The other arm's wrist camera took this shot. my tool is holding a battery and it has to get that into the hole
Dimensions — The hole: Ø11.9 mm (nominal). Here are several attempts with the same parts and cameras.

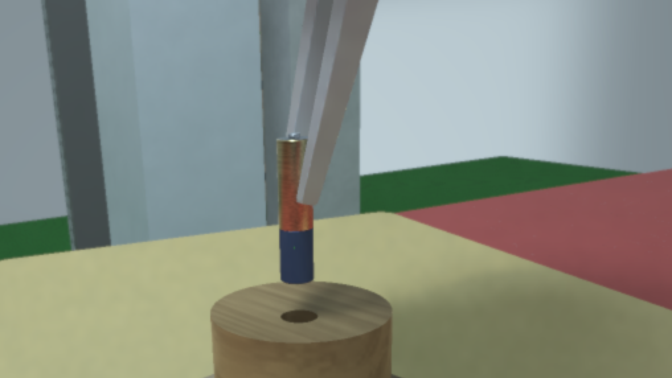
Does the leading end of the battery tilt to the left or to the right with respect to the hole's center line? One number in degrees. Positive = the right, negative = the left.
-0.1

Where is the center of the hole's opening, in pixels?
(299,316)

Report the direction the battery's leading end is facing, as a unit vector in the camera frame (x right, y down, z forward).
[0.07, 0.95, 0.30]

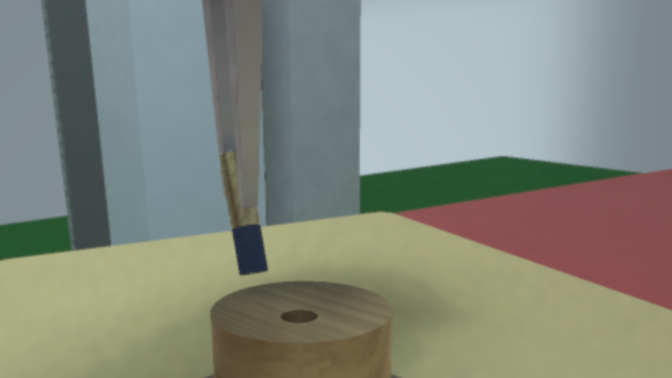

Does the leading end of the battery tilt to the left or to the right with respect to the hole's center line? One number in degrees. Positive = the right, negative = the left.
7.9

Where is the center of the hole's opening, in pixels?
(299,316)

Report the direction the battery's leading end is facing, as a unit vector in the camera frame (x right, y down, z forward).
[0.17, 0.99, -0.04]

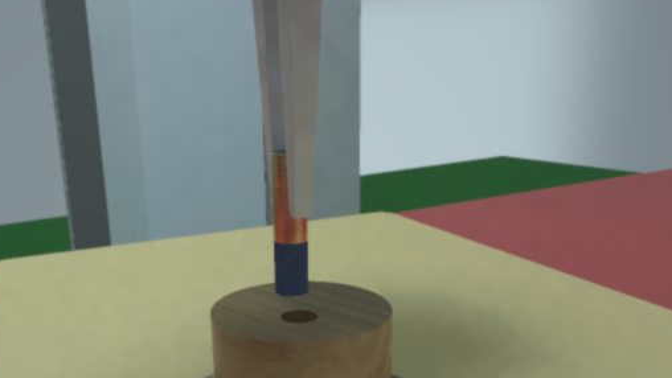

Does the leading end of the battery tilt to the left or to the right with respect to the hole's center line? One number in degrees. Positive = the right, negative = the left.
0.0

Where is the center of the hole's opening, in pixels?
(299,316)

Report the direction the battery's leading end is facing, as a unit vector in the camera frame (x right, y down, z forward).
[0.07, 0.95, 0.30]

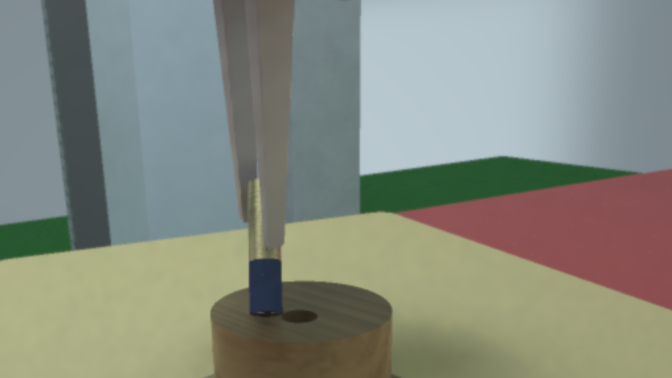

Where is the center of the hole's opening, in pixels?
(299,316)

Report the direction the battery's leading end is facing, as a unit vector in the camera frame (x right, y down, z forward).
[0.00, 0.98, -0.21]

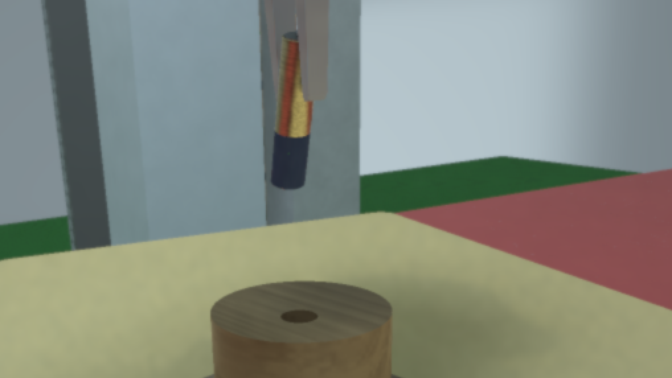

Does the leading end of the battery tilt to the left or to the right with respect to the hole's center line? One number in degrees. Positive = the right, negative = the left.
-6.3

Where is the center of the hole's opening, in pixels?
(299,316)

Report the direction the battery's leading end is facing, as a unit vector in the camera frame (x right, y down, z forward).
[-0.01, 0.83, 0.56]

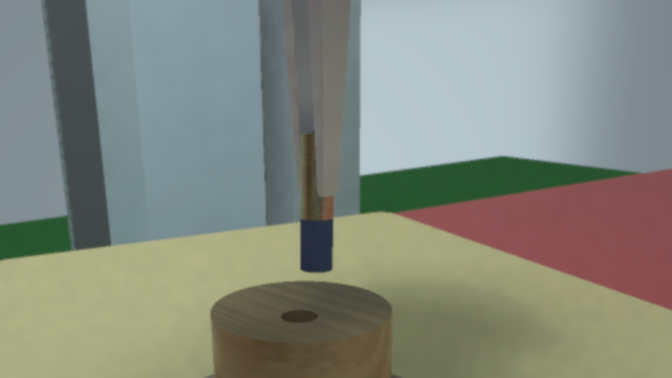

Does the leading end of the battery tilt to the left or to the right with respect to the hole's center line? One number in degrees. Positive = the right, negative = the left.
-1.5

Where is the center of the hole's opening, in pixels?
(299,316)

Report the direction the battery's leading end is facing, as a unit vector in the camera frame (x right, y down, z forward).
[0.03, 0.98, 0.21]

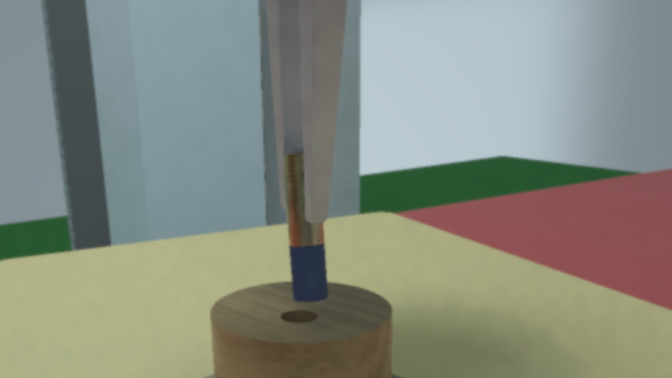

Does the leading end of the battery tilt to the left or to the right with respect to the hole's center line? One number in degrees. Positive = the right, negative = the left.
3.0

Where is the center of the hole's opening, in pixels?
(299,316)

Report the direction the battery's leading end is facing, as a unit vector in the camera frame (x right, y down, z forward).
[0.10, 0.98, 0.18]

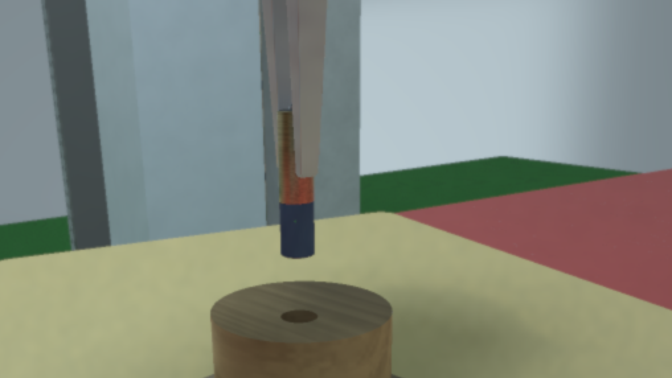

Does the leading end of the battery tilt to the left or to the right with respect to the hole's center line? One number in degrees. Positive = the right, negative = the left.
0.0

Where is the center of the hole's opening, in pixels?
(299,316)

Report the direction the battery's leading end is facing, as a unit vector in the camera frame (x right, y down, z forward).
[0.07, 0.95, 0.30]
